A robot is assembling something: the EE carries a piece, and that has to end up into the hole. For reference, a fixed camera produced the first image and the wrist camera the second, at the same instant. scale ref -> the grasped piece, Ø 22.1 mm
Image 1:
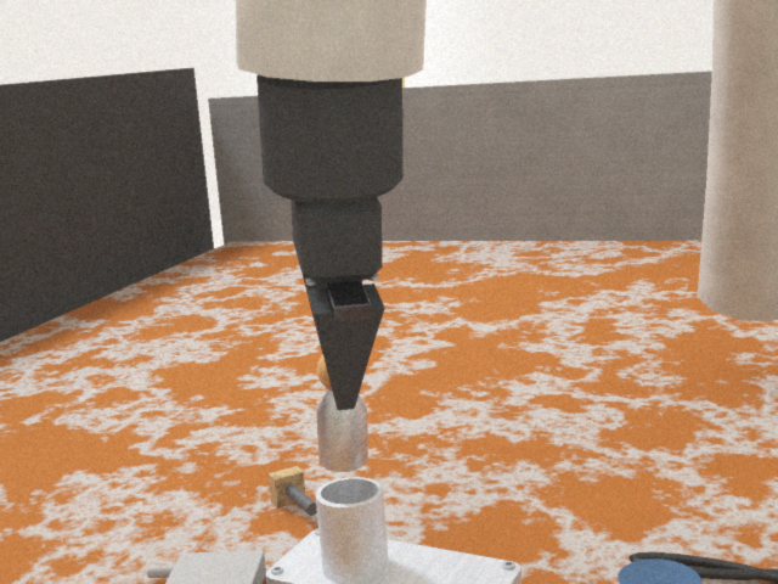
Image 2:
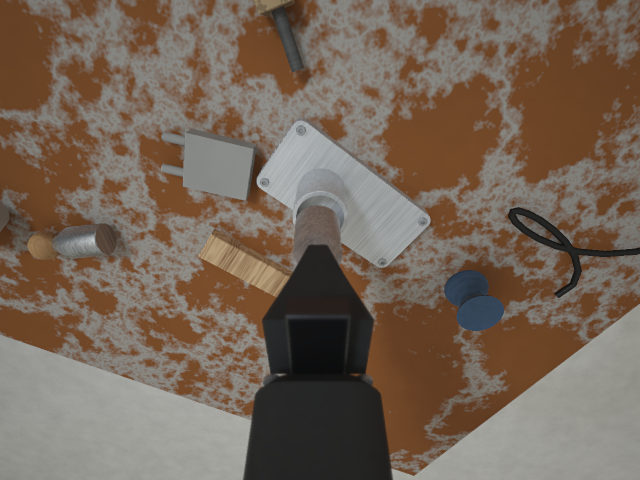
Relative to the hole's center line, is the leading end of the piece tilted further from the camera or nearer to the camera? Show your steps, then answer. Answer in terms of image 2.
If it were straight, the piece would be seen about 27° from end-on
It's seen about 36° from end-on
Its back end leans 36 - 27 = 9° further from the camera, so its leading end points nearer to the camera
So: Nearer
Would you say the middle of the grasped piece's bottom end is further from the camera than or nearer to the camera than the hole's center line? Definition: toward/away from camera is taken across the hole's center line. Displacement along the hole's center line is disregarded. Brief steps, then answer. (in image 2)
Image 2: leading end at (317, 223), hole at (320, 217)
Image 1: leading end at (343, 459), hole at (349, 491)
Let g be the gap along the axis, d the offset away from image 2's camera, and s the offset to the right in image 2
s ≈ -1.2 mm
In image 2 it looks 2.8 mm out along the axis: 0.44 g + 0.9 d + 0.01 s = 2.8
In image 1 it looks 14.2 mm out along the axis: 0.91 g - 0.42 d + 0.02 s = 14.2
Solving: g = 13.9 mm, d = -3.7 mm
So: Nearer
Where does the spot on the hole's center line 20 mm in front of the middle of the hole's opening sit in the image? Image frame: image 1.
(345, 449)
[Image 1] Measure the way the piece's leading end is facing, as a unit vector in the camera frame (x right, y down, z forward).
[0.01, 0.92, 0.39]
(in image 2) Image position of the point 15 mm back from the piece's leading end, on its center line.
(317, 242)
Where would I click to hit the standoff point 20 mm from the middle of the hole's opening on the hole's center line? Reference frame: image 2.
(319, 235)
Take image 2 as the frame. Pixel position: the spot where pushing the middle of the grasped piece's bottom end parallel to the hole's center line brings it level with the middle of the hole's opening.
(318, 211)
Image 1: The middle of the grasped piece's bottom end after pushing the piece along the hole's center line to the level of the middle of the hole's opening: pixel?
(345, 488)
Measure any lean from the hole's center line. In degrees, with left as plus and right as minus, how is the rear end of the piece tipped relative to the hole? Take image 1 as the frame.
-2°
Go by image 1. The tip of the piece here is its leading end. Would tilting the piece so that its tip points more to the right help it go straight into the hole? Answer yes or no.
yes
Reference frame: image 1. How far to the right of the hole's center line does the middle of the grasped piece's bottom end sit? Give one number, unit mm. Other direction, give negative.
-1.4
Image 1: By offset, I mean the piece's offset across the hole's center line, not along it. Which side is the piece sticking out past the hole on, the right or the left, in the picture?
left
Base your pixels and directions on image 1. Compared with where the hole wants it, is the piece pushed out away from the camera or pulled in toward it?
Pushed out
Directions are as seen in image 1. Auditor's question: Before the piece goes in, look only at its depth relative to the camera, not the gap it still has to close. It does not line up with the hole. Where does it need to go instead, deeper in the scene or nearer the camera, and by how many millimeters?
Nearer the camera, 3.5 mm
